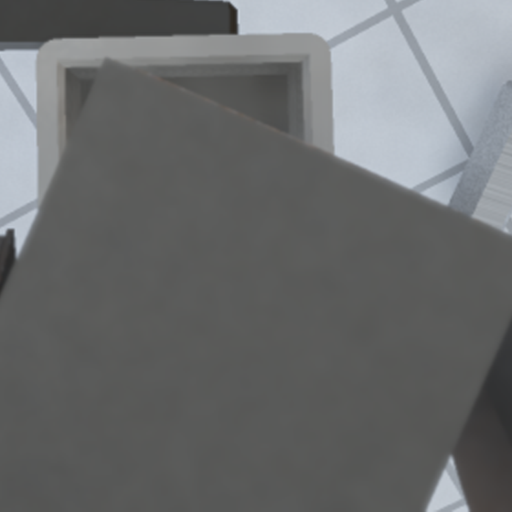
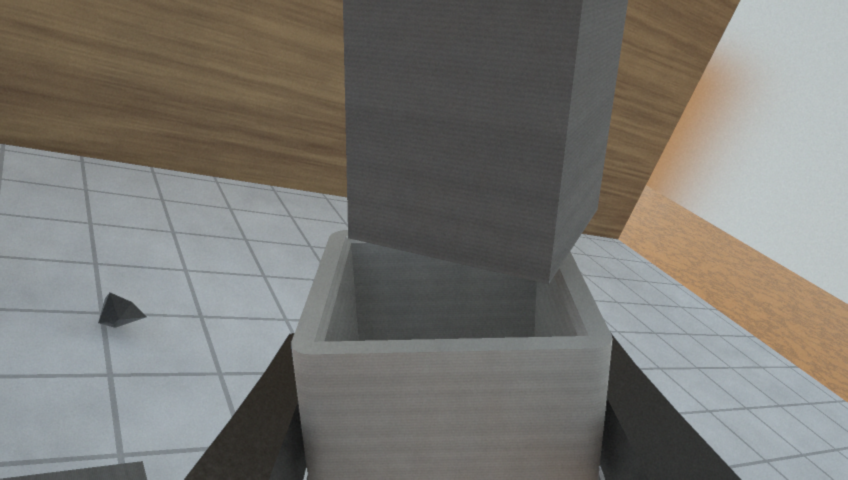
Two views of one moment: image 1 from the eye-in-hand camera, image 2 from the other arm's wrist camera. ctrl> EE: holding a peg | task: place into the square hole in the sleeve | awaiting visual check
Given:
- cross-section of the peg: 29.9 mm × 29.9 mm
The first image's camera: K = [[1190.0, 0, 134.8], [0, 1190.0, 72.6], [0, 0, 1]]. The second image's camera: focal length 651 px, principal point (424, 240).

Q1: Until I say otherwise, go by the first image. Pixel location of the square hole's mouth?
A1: (185, 183)
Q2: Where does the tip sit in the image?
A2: (215, 225)
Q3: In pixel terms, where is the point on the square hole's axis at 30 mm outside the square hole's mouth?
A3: (185, 188)
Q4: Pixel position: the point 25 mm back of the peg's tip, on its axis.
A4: (217, 249)
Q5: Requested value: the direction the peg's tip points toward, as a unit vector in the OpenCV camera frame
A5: [0.06, 0.02, 1.00]
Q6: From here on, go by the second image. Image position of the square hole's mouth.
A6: (447, 277)
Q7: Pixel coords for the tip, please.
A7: (481, 222)
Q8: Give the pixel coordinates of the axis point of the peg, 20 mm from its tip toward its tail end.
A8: (489, 93)
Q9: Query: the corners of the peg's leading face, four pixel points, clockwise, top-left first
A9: (348, 238), (433, 180), (597, 209), (548, 284)
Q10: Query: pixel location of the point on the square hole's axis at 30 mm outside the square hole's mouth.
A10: (444, 80)
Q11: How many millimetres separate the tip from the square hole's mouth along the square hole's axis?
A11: 7.5 mm
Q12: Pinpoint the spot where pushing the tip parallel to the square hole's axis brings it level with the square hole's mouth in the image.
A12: (480, 266)
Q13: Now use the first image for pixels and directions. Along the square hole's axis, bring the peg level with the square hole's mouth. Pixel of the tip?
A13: (214, 222)
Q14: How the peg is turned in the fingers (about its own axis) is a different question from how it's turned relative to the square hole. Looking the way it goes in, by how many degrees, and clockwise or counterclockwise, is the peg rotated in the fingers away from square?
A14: It's rotated 25° clockwise away from square.
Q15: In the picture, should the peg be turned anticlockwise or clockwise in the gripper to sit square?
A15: anticlockwise
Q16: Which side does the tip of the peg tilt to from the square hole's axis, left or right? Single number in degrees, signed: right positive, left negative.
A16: 1
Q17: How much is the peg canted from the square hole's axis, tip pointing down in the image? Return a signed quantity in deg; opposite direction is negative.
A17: -3
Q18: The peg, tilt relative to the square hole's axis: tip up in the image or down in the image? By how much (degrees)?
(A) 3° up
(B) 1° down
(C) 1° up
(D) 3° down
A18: A
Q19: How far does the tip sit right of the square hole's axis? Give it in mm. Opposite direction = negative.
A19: 3.9
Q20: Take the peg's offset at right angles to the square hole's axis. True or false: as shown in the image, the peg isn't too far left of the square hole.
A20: True
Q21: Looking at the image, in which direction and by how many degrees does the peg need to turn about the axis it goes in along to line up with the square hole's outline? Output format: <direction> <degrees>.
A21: counterclockwise 25
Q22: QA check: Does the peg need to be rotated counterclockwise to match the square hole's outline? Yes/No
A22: Yes
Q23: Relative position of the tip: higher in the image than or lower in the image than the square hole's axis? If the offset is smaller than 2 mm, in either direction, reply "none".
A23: Lower
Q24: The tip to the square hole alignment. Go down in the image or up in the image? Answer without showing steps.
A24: Up
